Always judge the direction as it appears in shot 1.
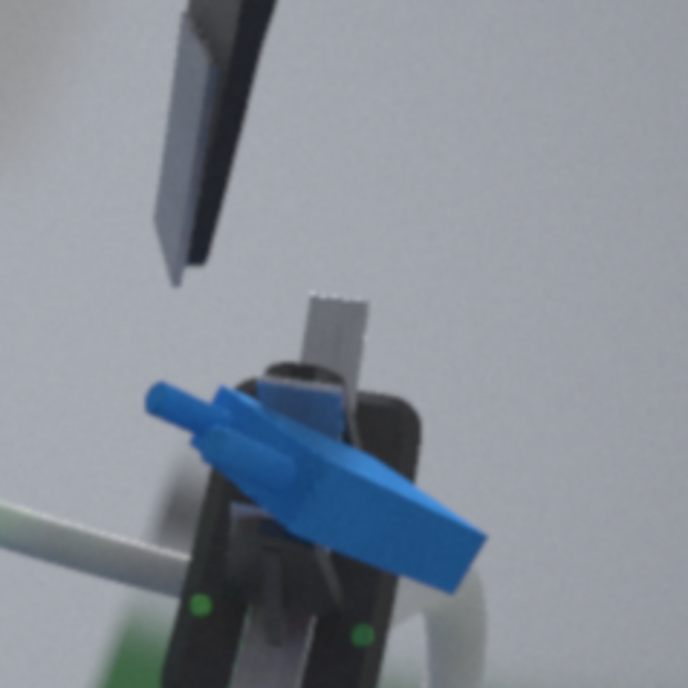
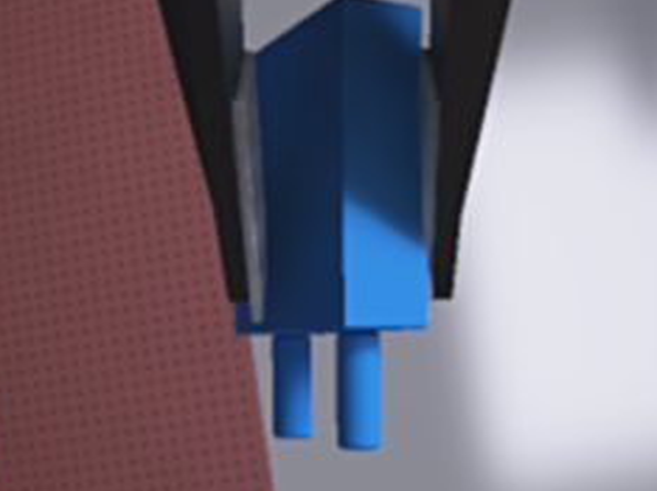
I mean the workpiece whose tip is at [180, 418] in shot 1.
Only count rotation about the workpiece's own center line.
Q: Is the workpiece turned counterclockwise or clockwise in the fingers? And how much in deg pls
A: clockwise, 29°
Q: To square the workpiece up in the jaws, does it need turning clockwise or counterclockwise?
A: counterclockwise
